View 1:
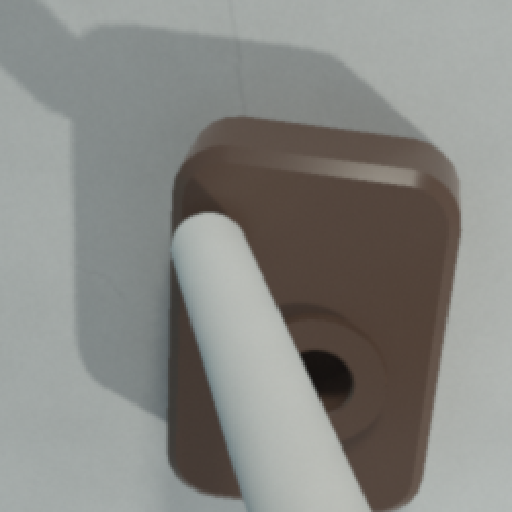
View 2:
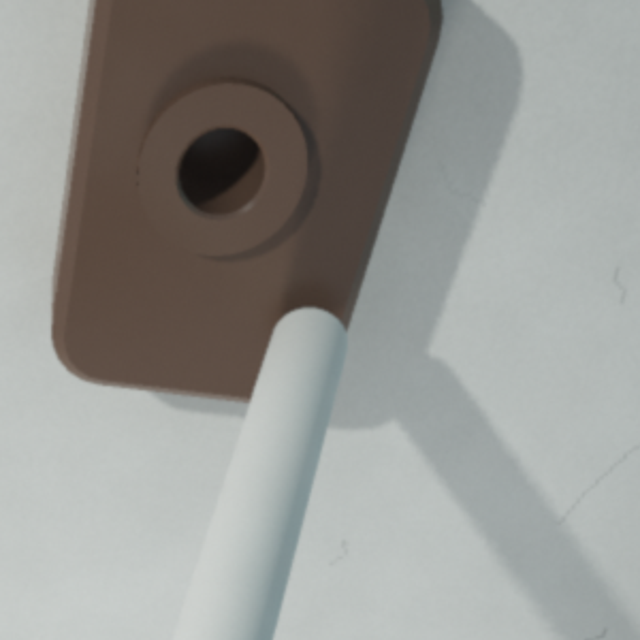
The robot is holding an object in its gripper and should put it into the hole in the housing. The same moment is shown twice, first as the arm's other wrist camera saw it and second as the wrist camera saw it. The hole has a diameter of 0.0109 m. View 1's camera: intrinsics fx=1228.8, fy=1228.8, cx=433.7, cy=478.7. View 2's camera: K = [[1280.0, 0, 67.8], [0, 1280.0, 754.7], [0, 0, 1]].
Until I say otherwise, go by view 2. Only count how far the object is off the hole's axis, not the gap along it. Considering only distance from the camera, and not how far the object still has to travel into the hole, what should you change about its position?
Move it closer to the camera
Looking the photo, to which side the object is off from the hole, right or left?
Right
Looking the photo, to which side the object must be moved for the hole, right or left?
Left
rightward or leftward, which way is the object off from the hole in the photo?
rightward
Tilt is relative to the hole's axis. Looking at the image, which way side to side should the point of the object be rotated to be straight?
Left
